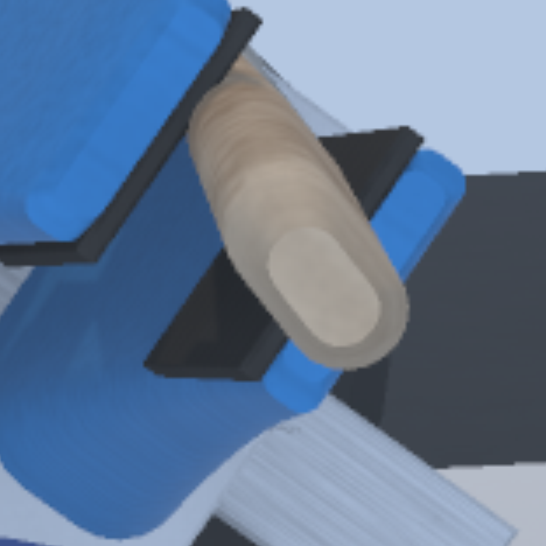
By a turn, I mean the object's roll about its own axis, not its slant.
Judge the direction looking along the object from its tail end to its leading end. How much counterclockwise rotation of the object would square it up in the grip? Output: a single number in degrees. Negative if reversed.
-15.4
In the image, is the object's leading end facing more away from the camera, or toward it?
toward
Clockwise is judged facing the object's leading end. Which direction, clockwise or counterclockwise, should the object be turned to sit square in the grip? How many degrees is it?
15.4 degrees counterclockwise
